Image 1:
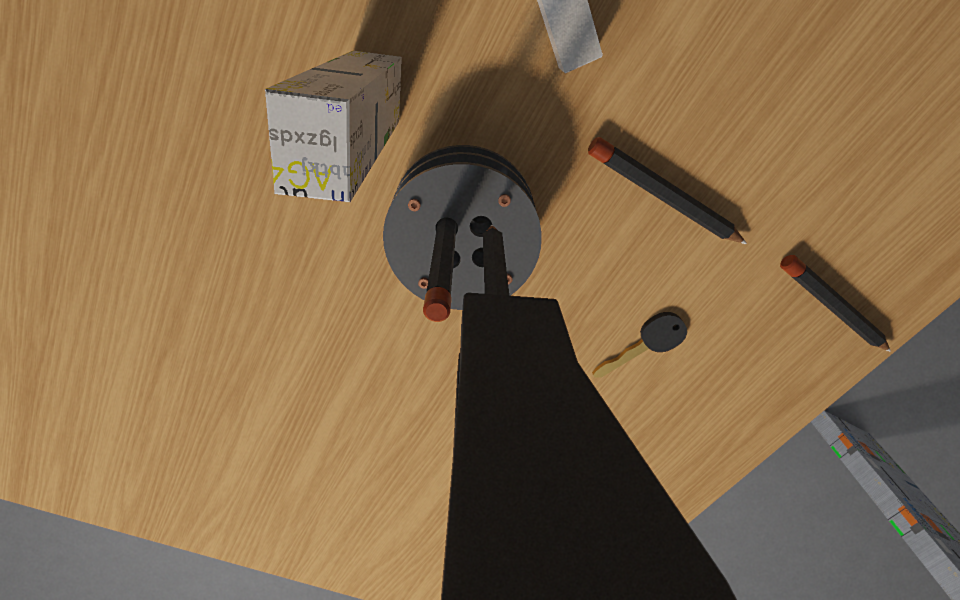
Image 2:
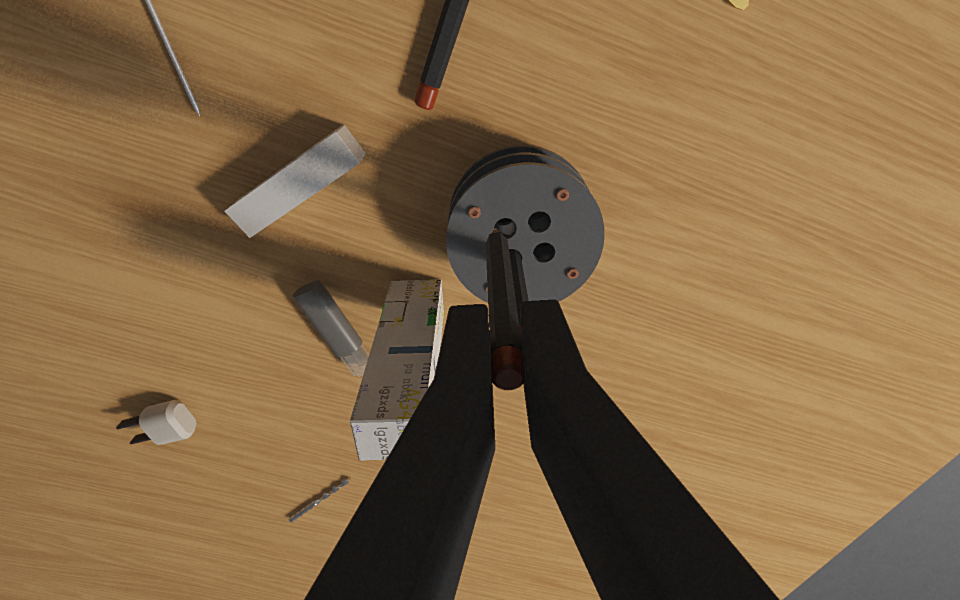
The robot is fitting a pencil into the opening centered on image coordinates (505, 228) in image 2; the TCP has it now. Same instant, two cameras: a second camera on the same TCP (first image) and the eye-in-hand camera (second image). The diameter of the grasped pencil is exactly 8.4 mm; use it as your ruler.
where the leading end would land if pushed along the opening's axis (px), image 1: (491,217)
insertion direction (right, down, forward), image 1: [-0.01, -0.51, 0.86]
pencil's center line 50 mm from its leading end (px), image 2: (501,292)
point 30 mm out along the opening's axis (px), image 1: (481,258)
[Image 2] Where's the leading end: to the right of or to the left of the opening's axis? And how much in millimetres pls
left, 4.0 mm
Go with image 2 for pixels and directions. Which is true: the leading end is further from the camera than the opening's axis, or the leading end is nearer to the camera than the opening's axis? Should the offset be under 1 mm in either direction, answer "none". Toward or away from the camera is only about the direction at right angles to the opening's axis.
nearer
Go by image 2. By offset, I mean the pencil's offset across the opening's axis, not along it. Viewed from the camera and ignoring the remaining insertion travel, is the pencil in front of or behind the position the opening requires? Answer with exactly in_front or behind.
in_front
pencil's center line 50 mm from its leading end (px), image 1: (496,288)
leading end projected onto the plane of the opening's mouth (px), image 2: (494,220)
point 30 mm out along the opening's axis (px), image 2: (509,261)
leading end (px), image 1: (491,226)
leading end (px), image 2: (495,229)
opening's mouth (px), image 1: (481,226)
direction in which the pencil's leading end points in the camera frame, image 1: [-0.01, -0.51, 0.86]
